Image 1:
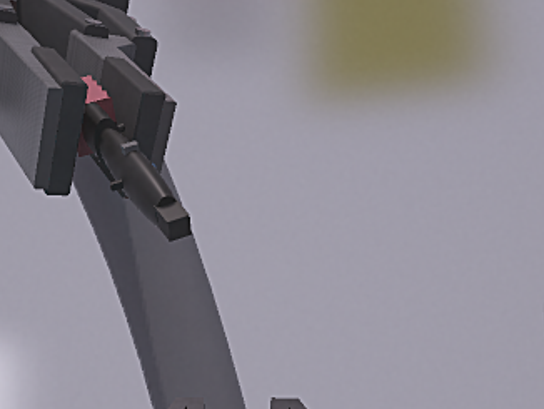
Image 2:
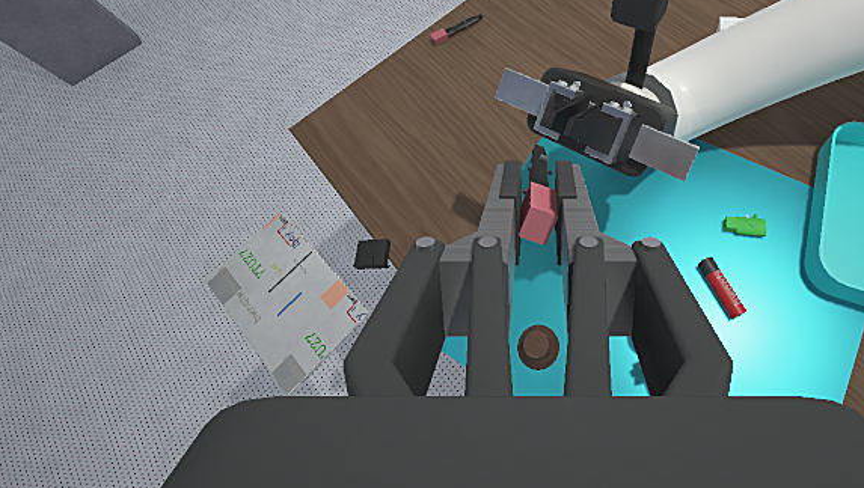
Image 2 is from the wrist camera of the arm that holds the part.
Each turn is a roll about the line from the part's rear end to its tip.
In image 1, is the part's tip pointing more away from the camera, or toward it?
Toward
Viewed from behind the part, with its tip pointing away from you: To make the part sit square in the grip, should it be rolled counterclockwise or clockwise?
Counterclockwise
